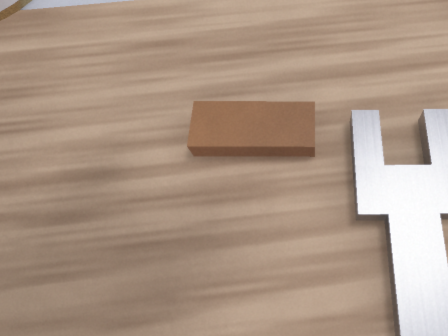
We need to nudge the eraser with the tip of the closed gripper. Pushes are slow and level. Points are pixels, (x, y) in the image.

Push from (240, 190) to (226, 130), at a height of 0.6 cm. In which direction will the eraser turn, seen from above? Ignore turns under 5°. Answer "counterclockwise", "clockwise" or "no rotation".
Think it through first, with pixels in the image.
In the image, it goes mostly up.
The center of mass is at (254, 128).
The push's line passes left of the center of mass.
Pushing up, left of the center of mass, turns it clockwise.
Answer: clockwise
